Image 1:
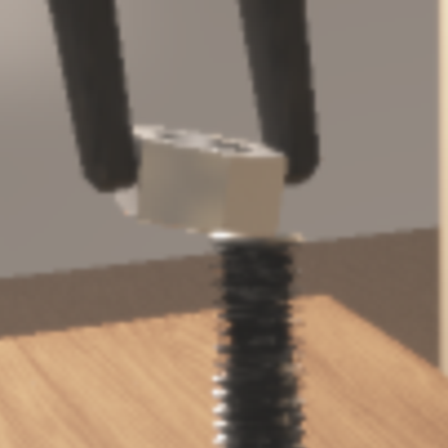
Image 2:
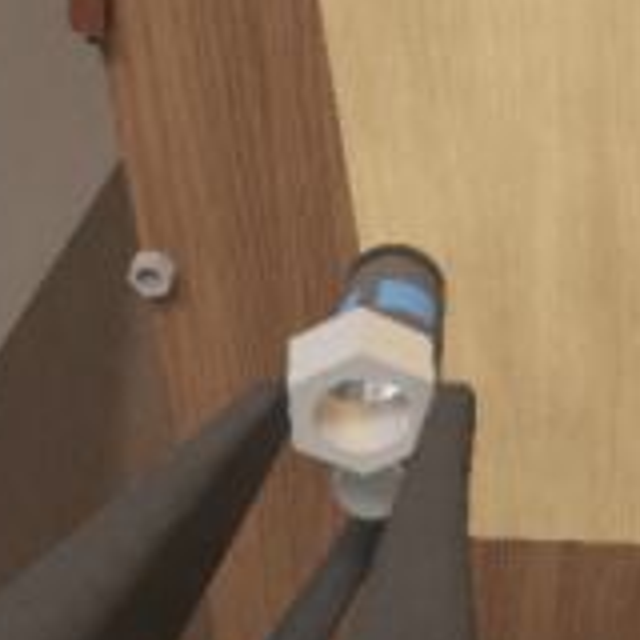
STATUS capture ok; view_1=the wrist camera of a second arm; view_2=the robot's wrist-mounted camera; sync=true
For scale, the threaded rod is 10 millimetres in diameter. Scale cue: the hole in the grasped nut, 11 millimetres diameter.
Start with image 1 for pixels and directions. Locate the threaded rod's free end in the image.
(255, 236)

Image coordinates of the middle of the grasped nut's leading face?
(195, 219)

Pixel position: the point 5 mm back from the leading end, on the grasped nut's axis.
(200, 174)

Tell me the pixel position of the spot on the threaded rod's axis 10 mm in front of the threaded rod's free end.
(253, 132)

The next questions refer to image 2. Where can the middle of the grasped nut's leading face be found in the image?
(362, 368)

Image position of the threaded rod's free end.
(370, 488)

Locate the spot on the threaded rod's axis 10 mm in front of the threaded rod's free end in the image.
(364, 532)

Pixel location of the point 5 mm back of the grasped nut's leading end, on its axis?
(362, 396)

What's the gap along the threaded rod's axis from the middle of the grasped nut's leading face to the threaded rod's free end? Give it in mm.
2.1 mm

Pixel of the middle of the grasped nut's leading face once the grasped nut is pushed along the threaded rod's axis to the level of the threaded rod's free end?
(363, 360)

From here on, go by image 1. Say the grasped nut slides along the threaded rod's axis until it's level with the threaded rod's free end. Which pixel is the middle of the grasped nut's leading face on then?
(196, 239)

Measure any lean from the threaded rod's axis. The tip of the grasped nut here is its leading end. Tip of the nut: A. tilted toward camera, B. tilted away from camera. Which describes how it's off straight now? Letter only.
B

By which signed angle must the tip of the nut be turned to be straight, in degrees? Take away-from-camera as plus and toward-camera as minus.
-10°

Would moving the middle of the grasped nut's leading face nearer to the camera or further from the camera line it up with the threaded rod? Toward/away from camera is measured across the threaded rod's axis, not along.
nearer

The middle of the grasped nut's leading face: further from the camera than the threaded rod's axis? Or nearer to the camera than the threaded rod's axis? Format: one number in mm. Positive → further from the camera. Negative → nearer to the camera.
16.9
